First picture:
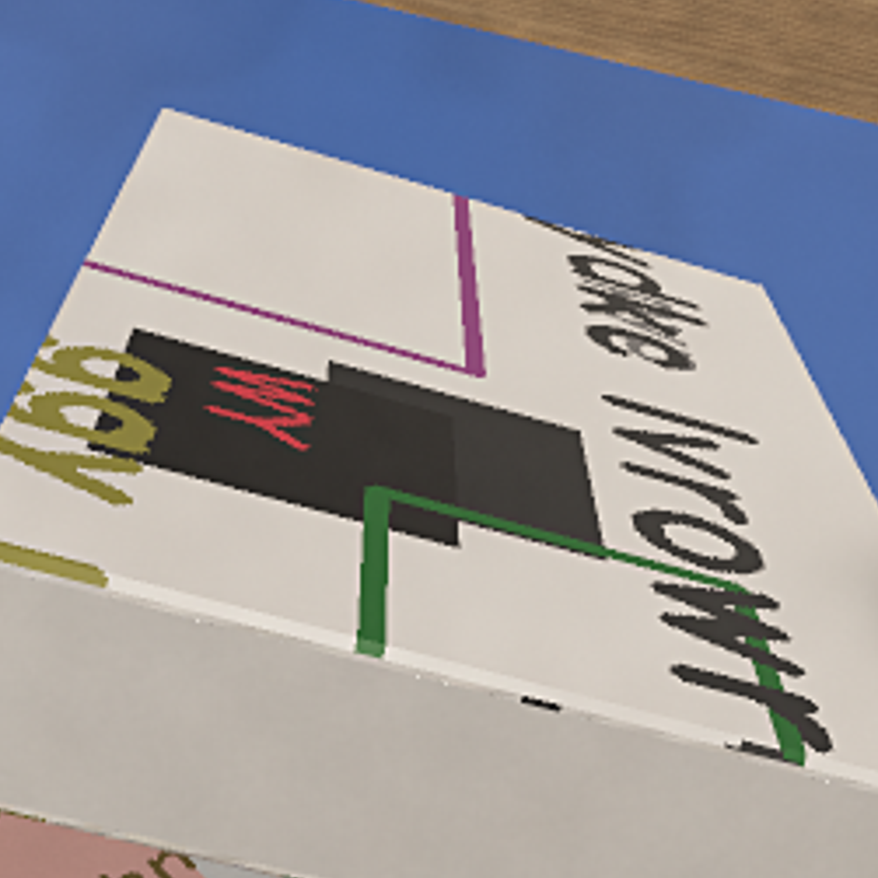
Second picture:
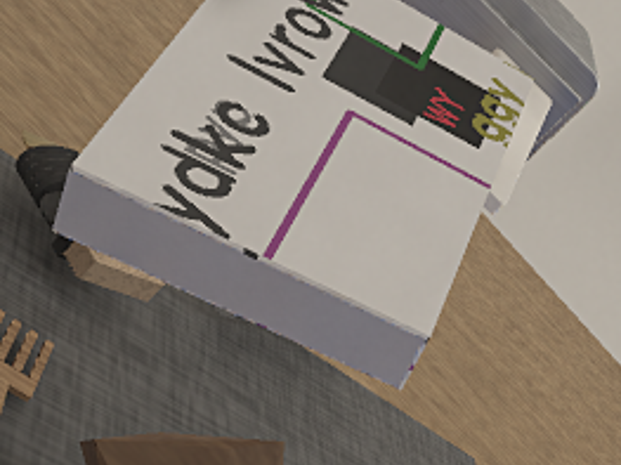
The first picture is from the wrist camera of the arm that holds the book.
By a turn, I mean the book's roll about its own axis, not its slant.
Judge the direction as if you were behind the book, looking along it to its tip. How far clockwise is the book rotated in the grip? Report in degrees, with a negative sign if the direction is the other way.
18

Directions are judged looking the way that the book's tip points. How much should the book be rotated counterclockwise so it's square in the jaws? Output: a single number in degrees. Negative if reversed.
18

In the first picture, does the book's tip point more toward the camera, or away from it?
away

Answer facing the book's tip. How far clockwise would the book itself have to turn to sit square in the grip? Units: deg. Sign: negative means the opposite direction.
18

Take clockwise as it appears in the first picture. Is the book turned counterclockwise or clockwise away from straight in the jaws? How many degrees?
18 degrees clockwise
